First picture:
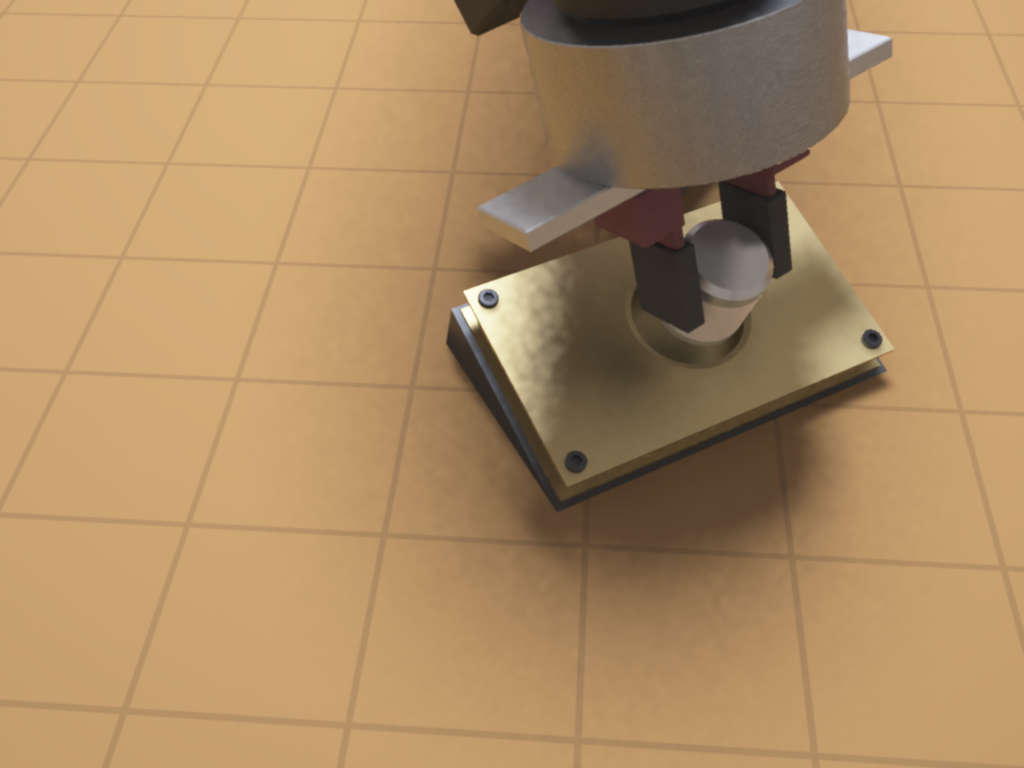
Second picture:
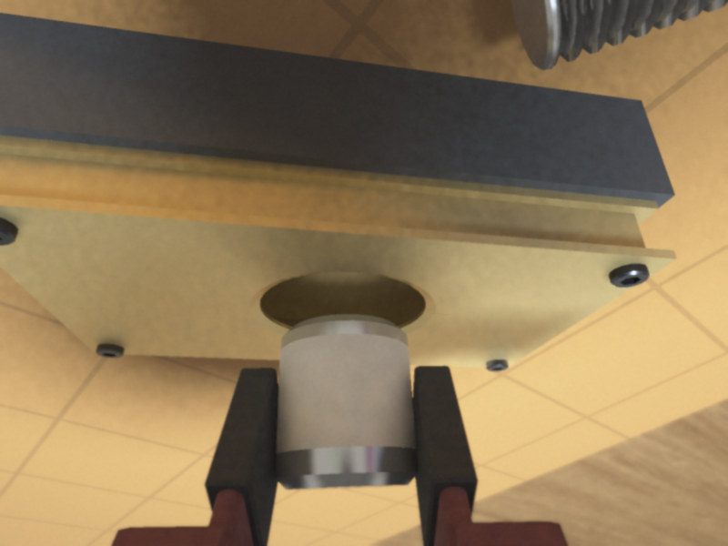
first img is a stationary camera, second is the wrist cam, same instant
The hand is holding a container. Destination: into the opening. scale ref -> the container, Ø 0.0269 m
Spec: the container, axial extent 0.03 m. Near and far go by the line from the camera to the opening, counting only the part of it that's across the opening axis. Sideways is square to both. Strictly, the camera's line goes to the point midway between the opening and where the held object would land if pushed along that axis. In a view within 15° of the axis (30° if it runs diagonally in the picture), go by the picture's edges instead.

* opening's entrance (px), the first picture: (688, 311)
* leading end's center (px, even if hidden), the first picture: (696, 309)
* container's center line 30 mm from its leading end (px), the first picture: (729, 256)
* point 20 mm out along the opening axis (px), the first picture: (706, 276)
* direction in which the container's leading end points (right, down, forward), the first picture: [-0.16, 0.44, 0.89]
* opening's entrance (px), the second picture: (343, 313)
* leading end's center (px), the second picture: (344, 332)
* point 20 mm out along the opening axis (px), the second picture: (342, 407)
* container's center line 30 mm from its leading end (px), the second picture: (347, 485)
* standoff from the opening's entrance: 3.7 mm
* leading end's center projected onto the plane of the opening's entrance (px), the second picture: (344, 316)
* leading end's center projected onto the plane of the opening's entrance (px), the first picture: (692, 315)
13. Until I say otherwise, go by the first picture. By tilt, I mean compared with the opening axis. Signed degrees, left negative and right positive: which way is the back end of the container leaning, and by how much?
+2°
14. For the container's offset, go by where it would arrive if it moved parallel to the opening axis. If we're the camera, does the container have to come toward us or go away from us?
away from us
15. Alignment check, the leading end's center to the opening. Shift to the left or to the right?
left
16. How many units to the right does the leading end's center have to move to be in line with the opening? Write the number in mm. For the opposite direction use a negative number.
-1.7
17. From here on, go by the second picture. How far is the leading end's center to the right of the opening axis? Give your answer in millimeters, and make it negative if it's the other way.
0.3
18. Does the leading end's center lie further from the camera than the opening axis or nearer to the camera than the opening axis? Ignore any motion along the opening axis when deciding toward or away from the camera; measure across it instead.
further
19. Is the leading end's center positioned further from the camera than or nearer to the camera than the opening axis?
further
